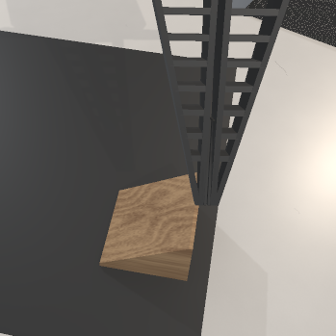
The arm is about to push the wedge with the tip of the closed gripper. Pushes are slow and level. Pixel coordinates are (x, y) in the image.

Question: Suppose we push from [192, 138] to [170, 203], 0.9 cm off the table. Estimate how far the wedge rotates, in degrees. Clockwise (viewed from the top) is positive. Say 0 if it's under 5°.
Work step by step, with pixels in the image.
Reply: In the image, it goes mostly down.
The center of mass is at [163, 225].
The push's line passes through the center of mass.
Pushing down, through the center of mass, slides it with almost no turn.
Answer: 0
